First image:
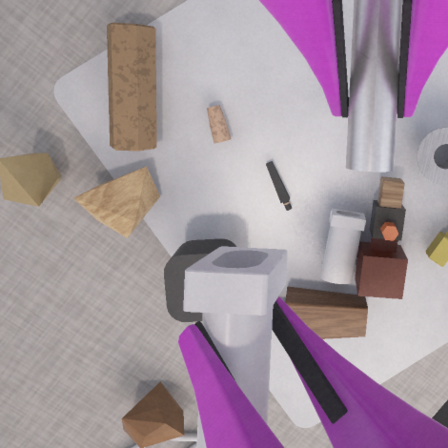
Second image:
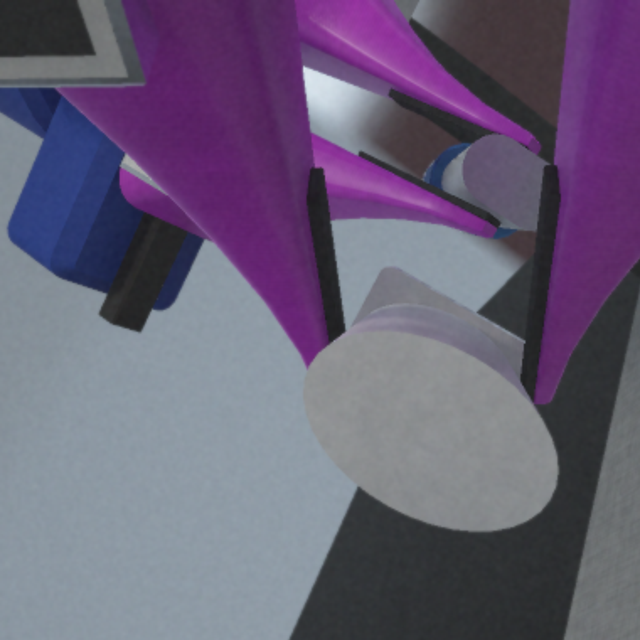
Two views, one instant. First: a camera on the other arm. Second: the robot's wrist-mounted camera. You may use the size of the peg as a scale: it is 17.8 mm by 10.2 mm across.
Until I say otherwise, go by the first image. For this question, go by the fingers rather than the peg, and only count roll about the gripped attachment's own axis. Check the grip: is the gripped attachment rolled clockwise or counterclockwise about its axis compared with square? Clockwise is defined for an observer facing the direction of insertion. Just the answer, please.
Clockwise
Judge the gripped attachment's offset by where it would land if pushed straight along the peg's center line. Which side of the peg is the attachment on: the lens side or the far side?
the far side
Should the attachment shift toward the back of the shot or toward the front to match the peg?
Toward the front
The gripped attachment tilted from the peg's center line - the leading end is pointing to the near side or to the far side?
Far side
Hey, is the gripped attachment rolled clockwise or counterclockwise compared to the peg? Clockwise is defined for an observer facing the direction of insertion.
Counterclockwise
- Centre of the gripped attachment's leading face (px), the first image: (241, 258)
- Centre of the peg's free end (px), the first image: (369, 166)
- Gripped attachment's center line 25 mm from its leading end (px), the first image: (236, 368)
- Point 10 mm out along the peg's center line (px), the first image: (366, 211)
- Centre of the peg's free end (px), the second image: (515, 183)
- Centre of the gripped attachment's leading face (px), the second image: (437, 363)
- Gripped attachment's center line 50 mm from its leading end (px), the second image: (431, 433)
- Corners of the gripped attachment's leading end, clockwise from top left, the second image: (389, 262), (546, 353), (483, 458), (329, 372)
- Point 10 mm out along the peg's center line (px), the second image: (525, 181)
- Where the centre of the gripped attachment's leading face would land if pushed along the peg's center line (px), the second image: (429, 341)
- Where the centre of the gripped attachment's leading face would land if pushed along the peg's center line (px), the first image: (244, 159)
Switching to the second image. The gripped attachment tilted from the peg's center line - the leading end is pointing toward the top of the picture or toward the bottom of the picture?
Down
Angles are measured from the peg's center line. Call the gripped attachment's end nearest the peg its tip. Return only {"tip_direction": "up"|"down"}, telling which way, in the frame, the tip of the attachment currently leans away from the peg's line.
{"tip_direction": "down"}
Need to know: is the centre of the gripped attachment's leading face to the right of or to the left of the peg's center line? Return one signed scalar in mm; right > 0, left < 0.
-13.2
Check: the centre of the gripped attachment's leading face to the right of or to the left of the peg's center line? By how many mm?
Left, 13.2 mm
